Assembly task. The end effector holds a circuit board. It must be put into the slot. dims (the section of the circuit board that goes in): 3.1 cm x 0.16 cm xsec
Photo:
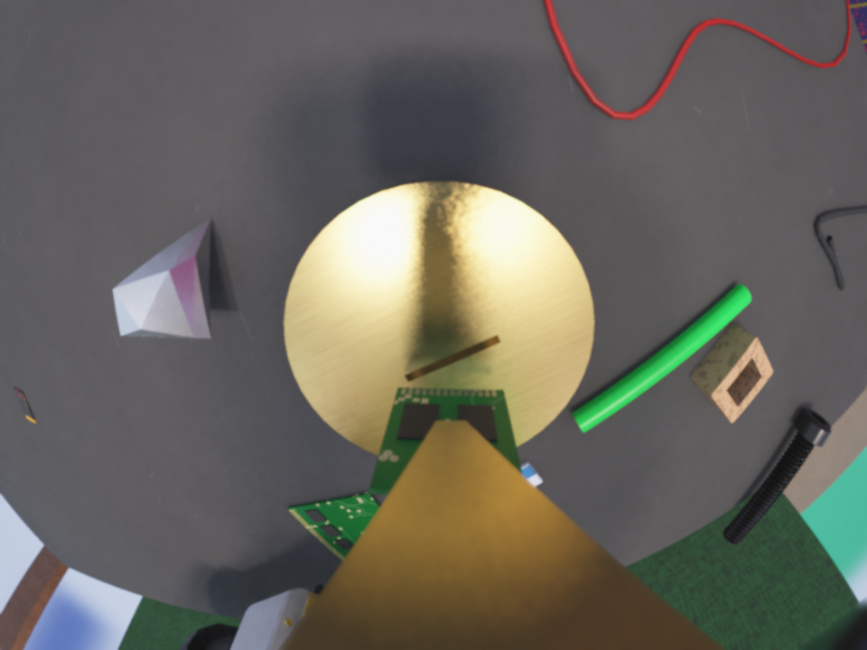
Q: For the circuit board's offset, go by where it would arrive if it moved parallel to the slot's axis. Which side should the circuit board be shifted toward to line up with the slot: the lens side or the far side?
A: the lens side
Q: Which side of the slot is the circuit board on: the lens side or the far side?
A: the far side
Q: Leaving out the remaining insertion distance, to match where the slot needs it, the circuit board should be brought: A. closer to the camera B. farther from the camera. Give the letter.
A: A
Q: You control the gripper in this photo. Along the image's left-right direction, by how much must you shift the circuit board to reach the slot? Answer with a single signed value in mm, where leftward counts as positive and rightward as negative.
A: -1.2 mm
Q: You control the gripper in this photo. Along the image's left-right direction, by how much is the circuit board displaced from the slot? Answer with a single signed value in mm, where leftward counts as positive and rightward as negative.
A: +1.2 mm
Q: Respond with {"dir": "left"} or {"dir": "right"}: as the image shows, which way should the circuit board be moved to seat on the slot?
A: {"dir": "right"}
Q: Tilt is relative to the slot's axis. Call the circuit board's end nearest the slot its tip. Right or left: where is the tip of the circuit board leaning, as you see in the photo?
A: right
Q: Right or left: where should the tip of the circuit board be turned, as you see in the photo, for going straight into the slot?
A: left
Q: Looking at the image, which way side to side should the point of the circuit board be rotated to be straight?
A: Left
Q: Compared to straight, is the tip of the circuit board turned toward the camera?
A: No
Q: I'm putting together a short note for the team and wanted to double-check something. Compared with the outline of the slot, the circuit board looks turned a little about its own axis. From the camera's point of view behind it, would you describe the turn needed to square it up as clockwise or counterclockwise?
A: Counterclockwise
